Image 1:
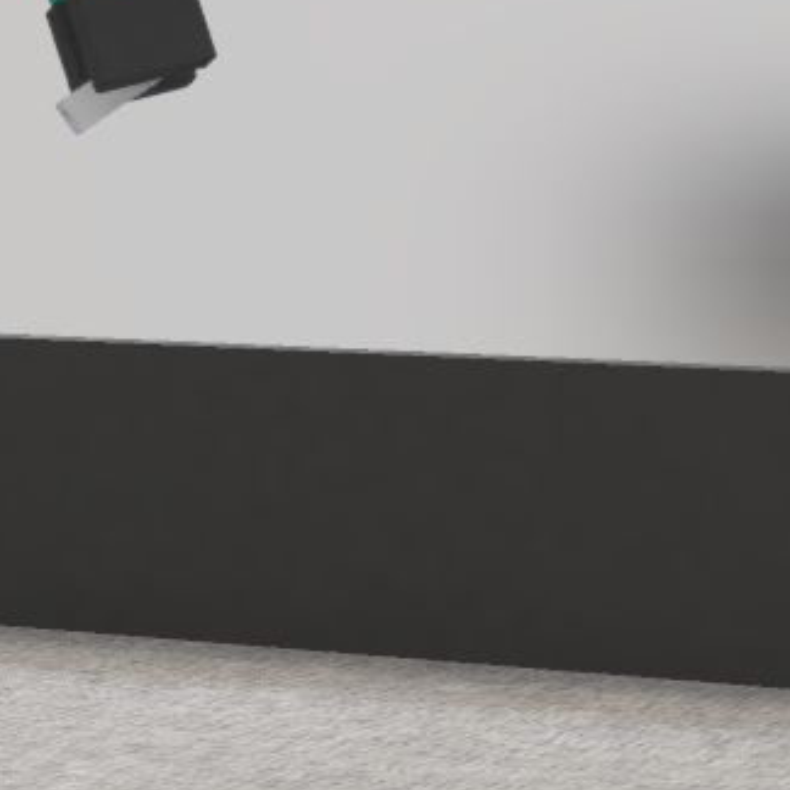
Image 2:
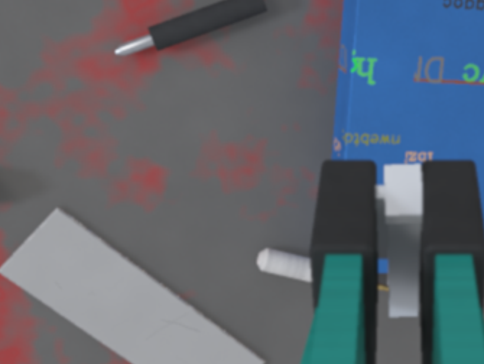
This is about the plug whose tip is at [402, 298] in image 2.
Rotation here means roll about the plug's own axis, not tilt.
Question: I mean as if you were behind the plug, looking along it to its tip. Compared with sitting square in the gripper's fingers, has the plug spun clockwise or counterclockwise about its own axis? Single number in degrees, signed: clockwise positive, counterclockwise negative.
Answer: -2
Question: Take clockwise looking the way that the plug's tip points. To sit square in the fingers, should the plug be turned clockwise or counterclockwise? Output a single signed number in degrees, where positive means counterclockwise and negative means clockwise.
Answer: -2
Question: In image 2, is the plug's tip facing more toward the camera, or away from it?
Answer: Away
